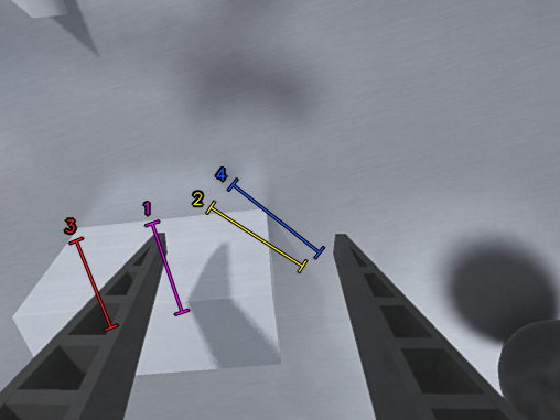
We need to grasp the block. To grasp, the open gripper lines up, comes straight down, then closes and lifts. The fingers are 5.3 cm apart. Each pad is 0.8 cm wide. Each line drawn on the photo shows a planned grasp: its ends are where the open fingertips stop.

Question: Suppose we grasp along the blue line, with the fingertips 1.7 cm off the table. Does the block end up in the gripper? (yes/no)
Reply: no
